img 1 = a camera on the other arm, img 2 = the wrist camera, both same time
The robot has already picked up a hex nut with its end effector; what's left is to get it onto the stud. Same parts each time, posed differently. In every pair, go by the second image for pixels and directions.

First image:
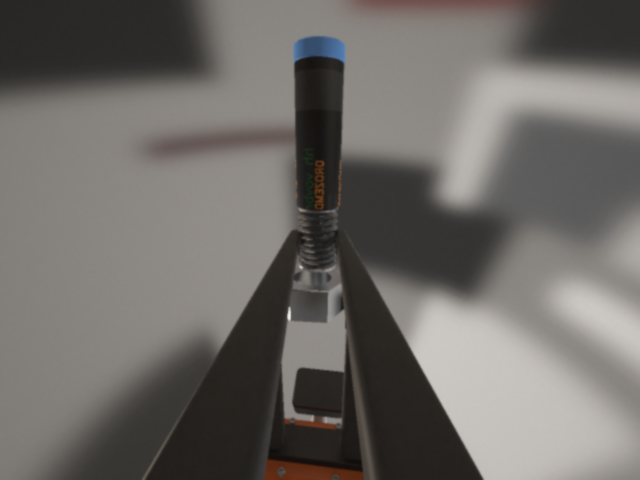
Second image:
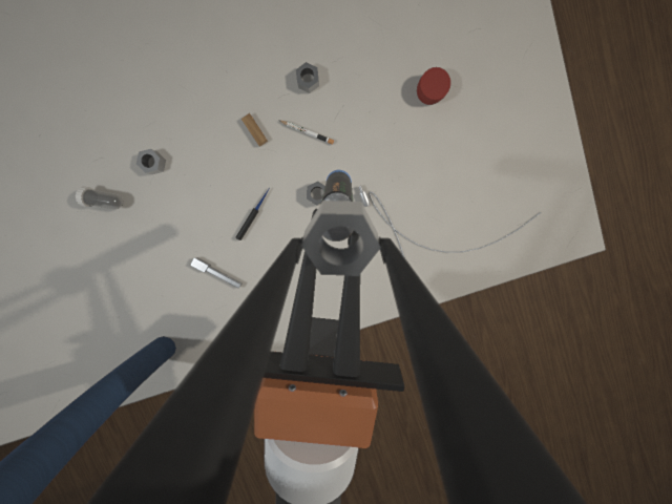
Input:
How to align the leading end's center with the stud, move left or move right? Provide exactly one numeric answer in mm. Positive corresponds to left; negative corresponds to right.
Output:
+2.7
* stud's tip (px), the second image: (336, 225)
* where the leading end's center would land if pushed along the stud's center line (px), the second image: (341, 225)

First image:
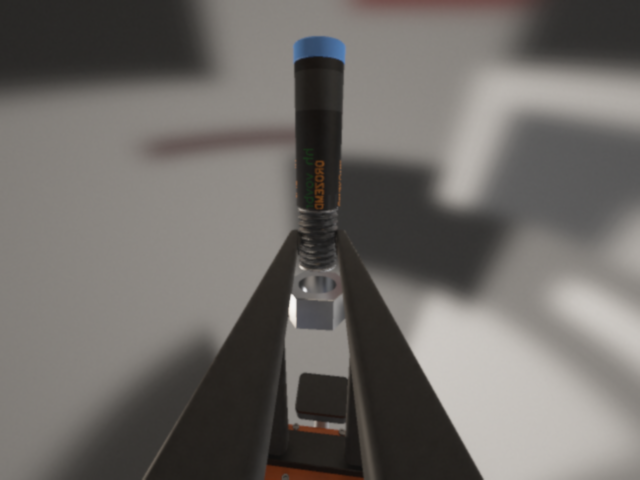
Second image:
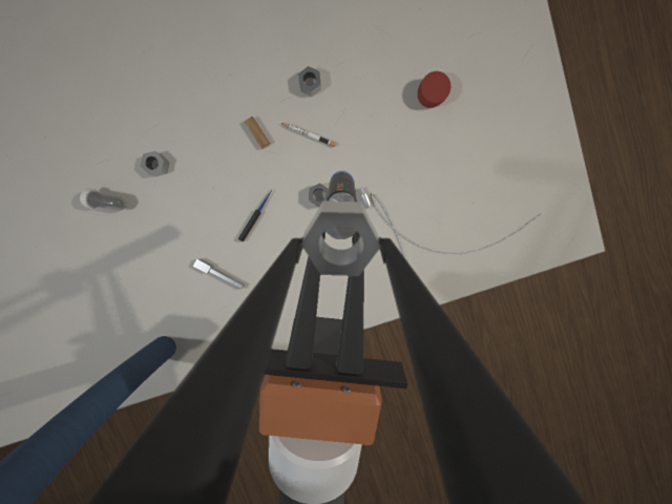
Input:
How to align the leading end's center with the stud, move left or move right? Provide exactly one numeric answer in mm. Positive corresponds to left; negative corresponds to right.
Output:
0.0
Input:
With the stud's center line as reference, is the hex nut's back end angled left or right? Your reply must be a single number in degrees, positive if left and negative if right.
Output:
0.0
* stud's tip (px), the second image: (341, 224)
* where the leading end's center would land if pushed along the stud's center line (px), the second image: (341, 224)

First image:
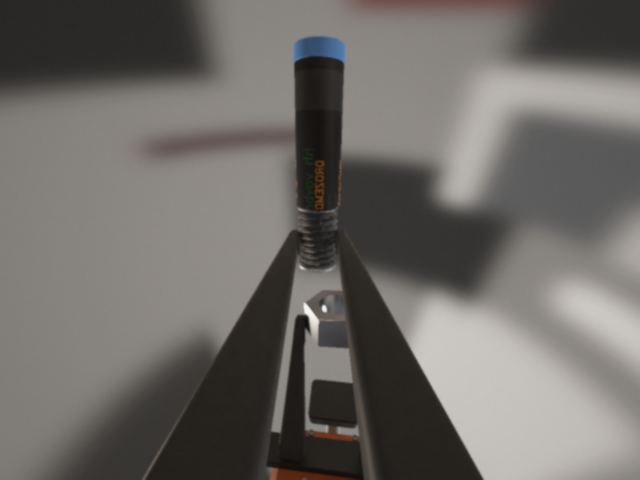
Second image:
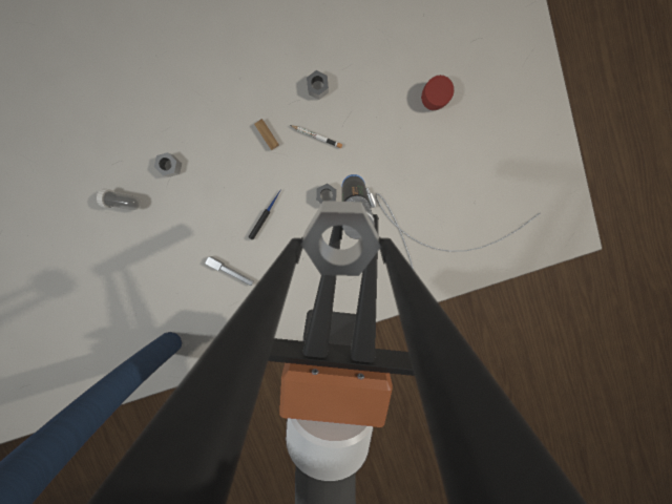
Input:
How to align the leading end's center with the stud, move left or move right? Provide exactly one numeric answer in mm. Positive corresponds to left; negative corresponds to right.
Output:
-9.9
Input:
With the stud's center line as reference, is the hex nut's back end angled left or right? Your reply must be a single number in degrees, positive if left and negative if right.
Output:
0.0
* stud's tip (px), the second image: (358, 225)
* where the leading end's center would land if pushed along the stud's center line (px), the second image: (341, 214)

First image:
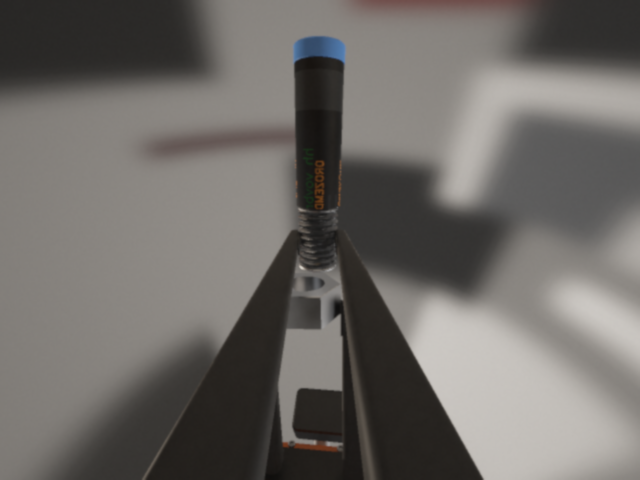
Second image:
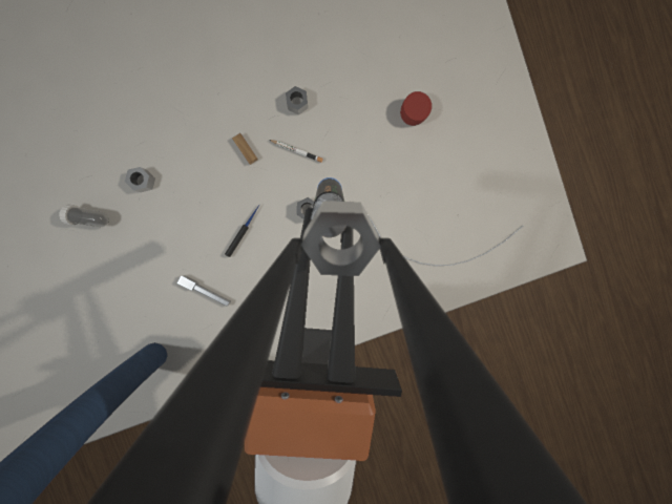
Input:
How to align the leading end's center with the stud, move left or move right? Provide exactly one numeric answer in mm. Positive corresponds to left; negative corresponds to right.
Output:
+5.8
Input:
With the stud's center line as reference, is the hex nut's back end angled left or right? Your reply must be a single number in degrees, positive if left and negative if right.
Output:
+2.7
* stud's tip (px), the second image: (329, 221)
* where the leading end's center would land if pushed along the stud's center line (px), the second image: (340, 226)
